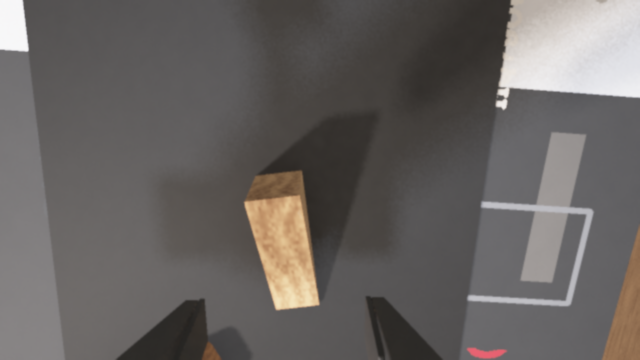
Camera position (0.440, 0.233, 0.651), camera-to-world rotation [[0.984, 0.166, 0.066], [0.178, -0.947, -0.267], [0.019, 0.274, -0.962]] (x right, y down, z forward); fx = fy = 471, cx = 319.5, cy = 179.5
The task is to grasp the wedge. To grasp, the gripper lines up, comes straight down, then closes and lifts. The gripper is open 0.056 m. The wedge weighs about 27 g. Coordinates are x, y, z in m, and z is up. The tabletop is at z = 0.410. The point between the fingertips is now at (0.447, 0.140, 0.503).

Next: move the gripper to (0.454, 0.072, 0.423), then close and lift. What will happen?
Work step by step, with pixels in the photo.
Open fingertips: (235, 346) and (335, 344)
Their height above the table: 0.013 m
Way in: clear.
Between the pads: nothing. They close 0.027 m to the side of it.
Answer: The fingers miss it, and close on air.

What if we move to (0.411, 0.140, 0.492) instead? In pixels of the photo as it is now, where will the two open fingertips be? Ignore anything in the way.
(116, 288) and (266, 285)

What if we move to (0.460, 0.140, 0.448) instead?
(258, 257) and (377, 256)

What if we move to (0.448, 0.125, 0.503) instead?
(203, 356) and (357, 353)

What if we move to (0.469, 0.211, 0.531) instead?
(297, 153) and (511, 150)

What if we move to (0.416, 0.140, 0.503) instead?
(115, 306) and (276, 303)

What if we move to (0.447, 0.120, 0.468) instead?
(218, 314) and (346, 311)

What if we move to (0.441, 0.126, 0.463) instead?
(207, 293) and (333, 291)
